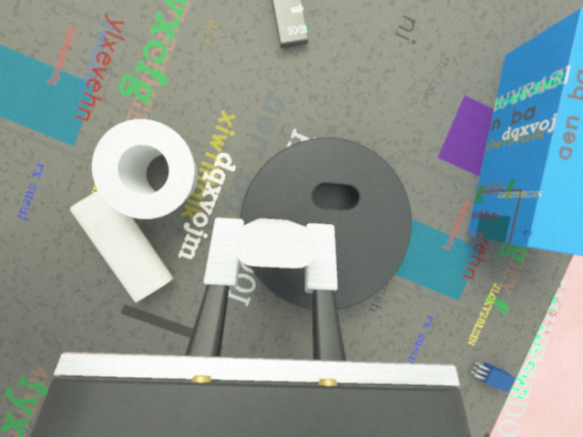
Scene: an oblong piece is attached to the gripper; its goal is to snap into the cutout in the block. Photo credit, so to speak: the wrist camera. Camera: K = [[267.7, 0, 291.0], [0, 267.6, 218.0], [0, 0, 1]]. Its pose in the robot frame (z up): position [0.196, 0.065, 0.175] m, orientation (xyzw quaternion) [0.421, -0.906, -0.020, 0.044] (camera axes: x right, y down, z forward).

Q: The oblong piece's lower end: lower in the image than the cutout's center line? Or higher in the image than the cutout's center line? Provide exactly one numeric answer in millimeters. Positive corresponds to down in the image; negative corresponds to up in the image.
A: 19.1
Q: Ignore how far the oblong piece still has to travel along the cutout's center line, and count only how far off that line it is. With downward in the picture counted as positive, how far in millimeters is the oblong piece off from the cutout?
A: +19.1 mm
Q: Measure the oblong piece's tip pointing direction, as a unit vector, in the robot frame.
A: [-0.03, 0.05, -1.00]
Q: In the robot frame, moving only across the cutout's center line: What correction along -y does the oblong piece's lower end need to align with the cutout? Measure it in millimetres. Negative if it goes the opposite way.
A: 40.4
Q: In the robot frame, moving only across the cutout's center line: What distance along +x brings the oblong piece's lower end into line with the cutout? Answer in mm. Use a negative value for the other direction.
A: -9.0
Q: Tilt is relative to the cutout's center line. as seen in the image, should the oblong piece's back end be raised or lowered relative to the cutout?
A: it should be lowered.
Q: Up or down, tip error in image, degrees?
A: Down 3°
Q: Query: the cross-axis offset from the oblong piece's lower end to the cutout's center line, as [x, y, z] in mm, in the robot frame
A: [-9.0, -40.4, 0.0]
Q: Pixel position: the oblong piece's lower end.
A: [273, 231]
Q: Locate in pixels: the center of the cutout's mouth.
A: [336, 196]
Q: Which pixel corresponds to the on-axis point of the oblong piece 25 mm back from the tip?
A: [273, 234]
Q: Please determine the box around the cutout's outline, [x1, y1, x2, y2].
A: [312, 183, 359, 210]
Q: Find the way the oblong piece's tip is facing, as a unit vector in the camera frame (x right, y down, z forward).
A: [-0.08, -0.02, 1.00]
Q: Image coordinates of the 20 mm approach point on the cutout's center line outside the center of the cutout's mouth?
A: [345, 196]
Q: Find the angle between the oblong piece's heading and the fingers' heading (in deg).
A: 60
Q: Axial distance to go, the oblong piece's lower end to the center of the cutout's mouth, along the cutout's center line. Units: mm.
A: Hard to tell when looking along the axis: roughly 0 to 12 mm. A side view would settle it.
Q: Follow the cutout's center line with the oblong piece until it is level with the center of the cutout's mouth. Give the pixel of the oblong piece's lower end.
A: [273, 230]
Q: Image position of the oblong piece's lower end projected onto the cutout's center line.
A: [339, 196]
